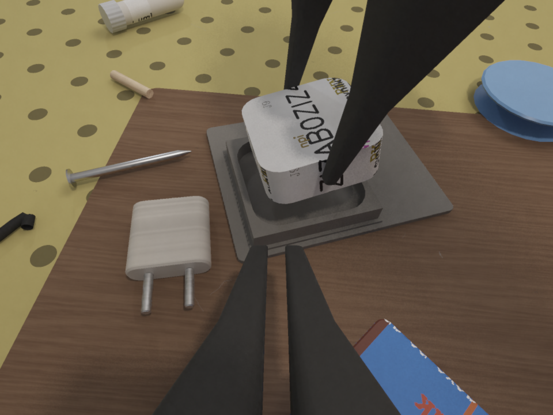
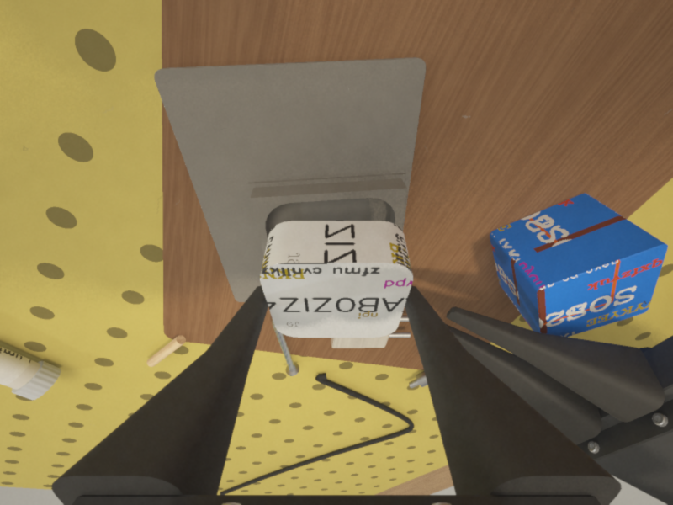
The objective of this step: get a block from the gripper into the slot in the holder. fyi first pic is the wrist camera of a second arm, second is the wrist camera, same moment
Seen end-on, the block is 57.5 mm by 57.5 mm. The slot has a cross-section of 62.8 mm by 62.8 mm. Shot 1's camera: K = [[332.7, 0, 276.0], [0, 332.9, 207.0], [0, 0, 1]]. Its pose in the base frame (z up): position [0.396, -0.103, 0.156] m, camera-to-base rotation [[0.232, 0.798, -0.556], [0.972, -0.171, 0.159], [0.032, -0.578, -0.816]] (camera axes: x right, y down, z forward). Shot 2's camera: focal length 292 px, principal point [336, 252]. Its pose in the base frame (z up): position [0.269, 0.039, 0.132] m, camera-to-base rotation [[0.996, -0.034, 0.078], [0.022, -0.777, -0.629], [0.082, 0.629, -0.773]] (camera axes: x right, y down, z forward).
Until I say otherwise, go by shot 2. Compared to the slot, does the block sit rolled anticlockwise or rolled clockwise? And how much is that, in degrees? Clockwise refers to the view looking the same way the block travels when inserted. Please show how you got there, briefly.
Across its leading end, its midline runs from [275, 266] to [397, 266]
Matched to the slot, that would run from [275, 267] to [397, 265]
So it's rolled about 1° clockwise
So: clockwise, 1°
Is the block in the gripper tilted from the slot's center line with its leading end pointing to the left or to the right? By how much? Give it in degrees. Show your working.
Leading end at [336, 266]
20 mm back along its center line: [336, 302]
If it were straight, that would be at [340, 298]
The difference has a component of 4.4 px to the left
At about 2.36 px/mm, that's 4.4 / 2.36 = 1.9 mm
Its tail end leans asin(1.9 / 20) = 5° that way, so its leading end points to the right
So: right, 5°
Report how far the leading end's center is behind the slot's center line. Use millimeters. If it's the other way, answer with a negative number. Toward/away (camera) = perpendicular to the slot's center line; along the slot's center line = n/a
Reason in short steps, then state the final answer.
Shot 2: leading end at [336, 266], slot at [332, 253]
Shot 1: leading end at [309, 153], slot at [299, 172]
Let g be the gap along the axis, d the offset away from shot 2's camera, and s the offset to the right in shot 2
s ≈ 1.2 mm
In shot 2 it looks 6.2 mm out along the axis: 0.64 g + 0.77 d = 6.2
In shot 1 it looks 10.6 mm out along the axis: 0.67 g - 0.34 d - 0.66 s = 10.6
Solving: g = 14.8 mm, d = -4.3 mm
So: -4.3
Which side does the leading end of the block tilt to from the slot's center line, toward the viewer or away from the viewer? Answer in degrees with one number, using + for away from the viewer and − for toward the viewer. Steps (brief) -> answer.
If it were straight, the block would be seen about 42° from end-on
It's seen about 51° from end-on
Its tail end leans 51 - 42 = 9° away from the viewer, so its leading end points toward the viewer
So: -9
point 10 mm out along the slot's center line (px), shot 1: [300, 159]
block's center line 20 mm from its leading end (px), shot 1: [307, 122]
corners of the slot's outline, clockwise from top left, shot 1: [232, 143], [330, 126], [373, 203], [259, 230]
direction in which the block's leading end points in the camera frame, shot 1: [0.14, 0.60, 0.79]
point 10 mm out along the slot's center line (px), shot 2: [333, 266]
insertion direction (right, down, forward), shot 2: [-0.08, -0.63, 0.77]
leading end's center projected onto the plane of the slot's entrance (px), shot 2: [334, 247]
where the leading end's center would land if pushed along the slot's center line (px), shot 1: [306, 171]
